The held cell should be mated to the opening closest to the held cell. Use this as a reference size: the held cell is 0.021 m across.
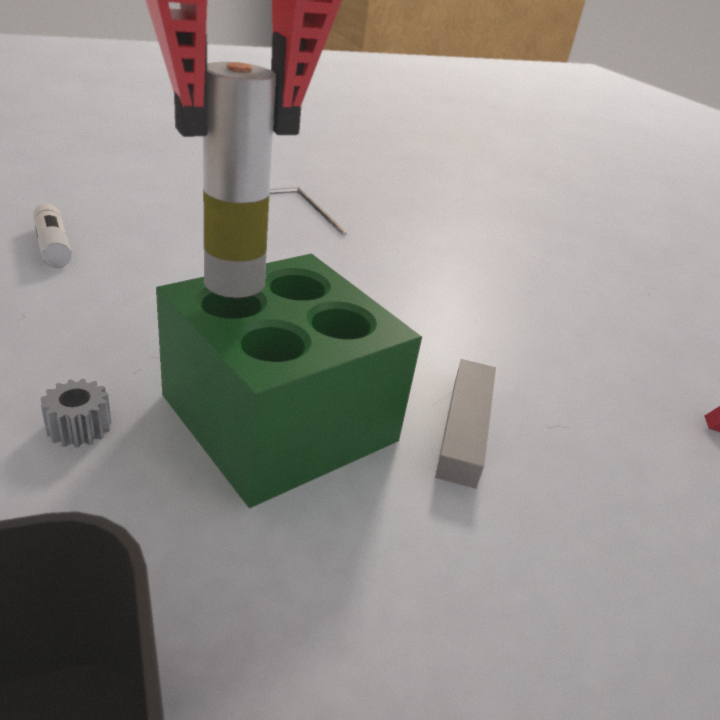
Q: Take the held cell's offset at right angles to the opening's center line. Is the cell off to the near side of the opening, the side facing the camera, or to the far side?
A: near

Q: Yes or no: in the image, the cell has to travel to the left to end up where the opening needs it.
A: Yes
